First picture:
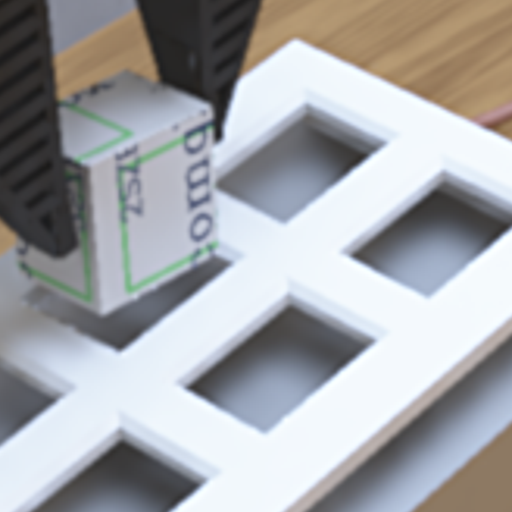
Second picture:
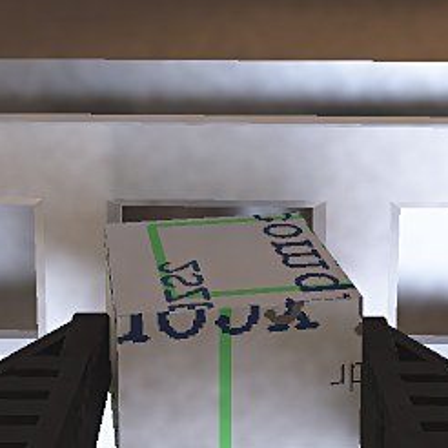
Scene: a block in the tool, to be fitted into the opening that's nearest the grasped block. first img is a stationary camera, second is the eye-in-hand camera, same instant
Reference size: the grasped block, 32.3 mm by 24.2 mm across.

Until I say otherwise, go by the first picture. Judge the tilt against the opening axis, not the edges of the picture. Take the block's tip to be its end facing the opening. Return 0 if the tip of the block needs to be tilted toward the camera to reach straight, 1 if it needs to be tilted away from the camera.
1

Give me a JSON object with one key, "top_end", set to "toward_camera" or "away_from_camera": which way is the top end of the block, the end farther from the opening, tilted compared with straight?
{"top_end": "away_from_camera"}

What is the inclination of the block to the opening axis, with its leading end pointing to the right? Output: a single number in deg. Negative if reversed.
-7

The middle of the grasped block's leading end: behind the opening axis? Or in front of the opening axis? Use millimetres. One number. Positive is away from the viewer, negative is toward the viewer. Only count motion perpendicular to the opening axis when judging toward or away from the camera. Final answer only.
0
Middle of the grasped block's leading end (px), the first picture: (119, 263)
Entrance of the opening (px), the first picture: (133, 277)
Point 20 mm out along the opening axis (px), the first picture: (117, 201)
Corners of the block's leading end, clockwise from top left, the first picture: (18, 274), (136, 213), (219, 252), (102, 316)
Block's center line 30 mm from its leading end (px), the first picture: (109, 131)
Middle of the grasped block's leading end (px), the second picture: (203, 287)
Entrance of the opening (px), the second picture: (215, 280)
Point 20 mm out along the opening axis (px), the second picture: (213, 341)
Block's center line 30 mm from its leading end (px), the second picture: (237, 380)
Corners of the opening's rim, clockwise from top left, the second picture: (118, 210), (314, 212), (311, 348), (120, 346)
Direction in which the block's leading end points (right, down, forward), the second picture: [-0.16, -0.12, 0.98]
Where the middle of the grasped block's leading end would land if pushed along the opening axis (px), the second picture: (204, 275)
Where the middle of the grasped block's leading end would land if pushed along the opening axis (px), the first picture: (123, 280)

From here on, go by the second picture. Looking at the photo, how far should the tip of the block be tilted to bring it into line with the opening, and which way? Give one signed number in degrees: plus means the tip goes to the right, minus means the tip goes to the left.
10°

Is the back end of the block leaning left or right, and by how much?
Right, 10°
